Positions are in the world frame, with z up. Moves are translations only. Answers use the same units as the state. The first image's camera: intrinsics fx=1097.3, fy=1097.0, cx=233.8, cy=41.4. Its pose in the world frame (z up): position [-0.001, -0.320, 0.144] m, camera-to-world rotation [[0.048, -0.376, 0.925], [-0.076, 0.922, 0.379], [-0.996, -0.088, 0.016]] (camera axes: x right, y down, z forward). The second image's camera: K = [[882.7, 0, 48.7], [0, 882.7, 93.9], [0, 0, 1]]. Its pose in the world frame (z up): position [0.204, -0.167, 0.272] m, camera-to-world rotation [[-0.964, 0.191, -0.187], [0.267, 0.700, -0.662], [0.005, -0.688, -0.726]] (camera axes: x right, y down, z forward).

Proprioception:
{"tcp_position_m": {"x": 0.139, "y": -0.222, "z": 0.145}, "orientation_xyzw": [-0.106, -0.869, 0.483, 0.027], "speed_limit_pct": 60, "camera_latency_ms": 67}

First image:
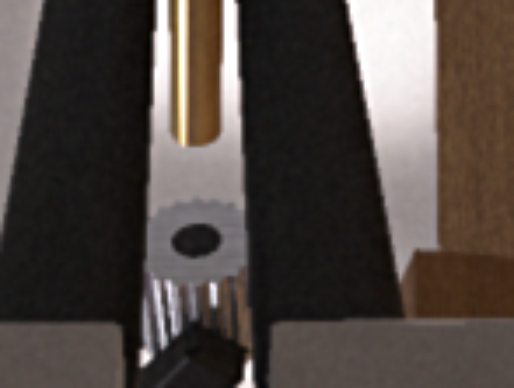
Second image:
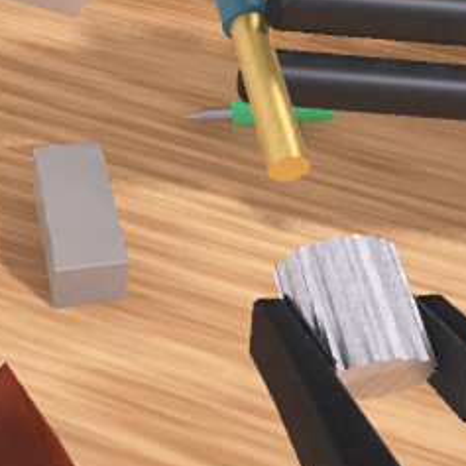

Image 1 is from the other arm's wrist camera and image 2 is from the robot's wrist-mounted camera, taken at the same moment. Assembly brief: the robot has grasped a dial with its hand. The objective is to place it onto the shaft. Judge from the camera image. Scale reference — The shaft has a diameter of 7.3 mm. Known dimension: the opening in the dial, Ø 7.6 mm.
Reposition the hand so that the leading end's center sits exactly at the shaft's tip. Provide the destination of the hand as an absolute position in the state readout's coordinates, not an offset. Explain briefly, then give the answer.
Now at {"x": 0.139, "y": -0.222, "z": 0.145}
Move by {"x": -0.001, "y": -0.019, "z": 0.001}
x: 0.139 - 0.001 = 0.138
y: -0.222 - 0.019 = -0.241
z: 0.145 + 0.001 = 0.146
So: {"x": 0.138, "y": -0.241, "z": 0.146}
